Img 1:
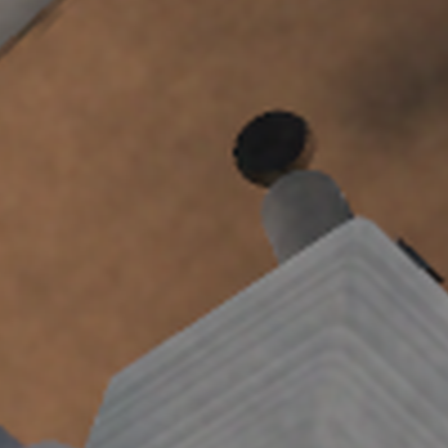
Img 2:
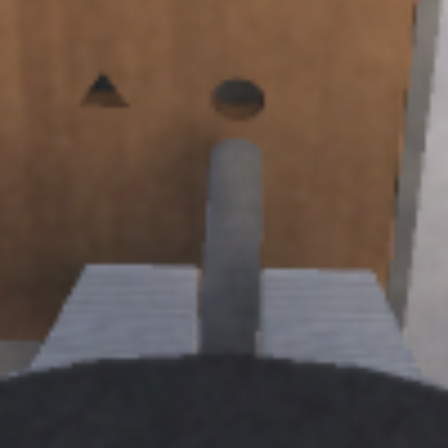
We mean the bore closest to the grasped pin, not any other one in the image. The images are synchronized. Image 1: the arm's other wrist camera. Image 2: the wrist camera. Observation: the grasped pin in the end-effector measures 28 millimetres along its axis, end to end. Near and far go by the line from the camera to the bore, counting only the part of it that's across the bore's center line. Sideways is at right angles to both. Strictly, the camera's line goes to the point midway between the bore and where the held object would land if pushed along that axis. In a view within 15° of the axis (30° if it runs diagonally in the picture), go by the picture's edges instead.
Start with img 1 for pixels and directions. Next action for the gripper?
It's lined up and straight, so push it straight in.
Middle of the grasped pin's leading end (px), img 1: [302, 208]
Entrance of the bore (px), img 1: [274, 149]
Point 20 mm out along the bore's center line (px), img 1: [366, 342]
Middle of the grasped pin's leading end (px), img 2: [236, 158]
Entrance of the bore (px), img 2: [238, 99]
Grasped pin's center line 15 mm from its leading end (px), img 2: [230, 296]
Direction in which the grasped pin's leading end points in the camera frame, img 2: [0.01, -0.59, 0.81]
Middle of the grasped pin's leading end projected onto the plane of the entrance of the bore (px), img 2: [239, 100]
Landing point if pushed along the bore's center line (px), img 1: [273, 148]
